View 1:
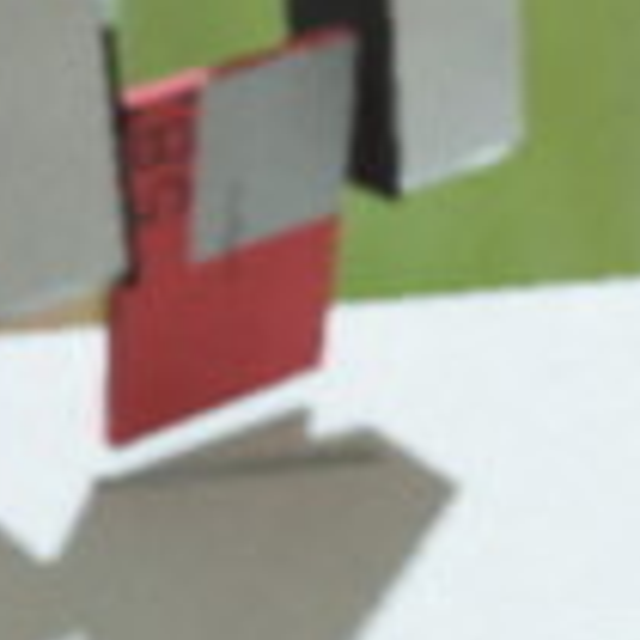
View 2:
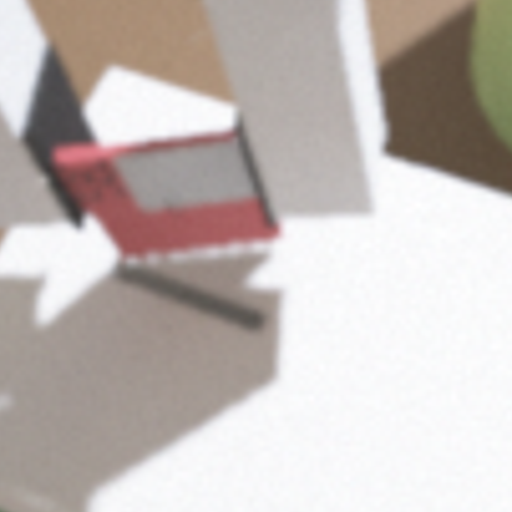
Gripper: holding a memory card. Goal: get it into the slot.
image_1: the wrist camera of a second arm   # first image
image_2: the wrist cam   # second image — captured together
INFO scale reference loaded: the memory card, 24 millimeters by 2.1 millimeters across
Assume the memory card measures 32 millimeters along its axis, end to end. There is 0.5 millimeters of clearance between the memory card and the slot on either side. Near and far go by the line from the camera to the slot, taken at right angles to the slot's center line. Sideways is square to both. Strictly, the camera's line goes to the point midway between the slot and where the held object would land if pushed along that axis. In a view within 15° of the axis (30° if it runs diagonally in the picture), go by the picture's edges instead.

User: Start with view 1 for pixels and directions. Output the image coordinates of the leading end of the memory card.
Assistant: (215, 407)

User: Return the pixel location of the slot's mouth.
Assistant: (236, 468)

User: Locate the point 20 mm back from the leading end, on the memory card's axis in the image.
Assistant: (230, 199)

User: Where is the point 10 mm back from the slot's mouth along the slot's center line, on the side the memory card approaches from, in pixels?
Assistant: (237, 360)

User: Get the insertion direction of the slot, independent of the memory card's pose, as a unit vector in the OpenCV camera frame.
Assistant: [0.00, 0.88, 0.48]

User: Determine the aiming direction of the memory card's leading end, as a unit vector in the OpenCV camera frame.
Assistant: [-0.06, 0.82, 0.57]

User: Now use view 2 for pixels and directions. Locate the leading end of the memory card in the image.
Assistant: (202, 244)

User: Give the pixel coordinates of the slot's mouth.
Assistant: (185, 294)

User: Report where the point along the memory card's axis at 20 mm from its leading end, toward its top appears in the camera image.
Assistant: (172, 186)

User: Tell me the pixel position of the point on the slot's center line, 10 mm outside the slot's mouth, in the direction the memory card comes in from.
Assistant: (171, 262)

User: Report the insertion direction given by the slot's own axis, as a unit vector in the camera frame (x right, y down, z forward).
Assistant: [-0.07, 0.49, 0.87]

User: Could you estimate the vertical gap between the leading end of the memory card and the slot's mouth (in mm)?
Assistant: 2.4

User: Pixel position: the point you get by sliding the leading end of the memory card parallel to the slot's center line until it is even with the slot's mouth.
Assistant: (205, 252)

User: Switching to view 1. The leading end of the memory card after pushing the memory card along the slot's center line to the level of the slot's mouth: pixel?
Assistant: (215, 432)

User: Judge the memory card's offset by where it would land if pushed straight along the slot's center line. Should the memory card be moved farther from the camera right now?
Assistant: No

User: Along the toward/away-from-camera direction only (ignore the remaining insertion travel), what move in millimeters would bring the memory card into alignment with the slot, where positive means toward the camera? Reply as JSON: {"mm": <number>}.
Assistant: {"mm": 6.9}

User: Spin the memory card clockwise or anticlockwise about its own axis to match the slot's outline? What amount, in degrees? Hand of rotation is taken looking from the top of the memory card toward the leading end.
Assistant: 28° clockwise

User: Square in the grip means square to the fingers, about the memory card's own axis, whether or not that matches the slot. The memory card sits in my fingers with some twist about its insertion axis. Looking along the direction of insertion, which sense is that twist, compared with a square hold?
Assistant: Counterclockwise

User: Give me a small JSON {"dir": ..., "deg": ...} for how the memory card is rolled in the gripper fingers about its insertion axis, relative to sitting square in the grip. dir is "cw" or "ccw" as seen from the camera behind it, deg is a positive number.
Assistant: {"dir": "ccw", "deg": 7}

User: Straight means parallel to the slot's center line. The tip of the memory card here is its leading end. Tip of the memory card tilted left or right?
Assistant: Left

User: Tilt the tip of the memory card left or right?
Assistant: Right

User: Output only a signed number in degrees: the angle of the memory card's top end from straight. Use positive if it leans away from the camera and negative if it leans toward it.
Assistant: -6

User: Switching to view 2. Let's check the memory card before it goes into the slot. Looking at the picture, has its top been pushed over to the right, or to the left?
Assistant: Left

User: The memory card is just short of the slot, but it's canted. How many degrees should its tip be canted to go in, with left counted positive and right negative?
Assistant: +3°
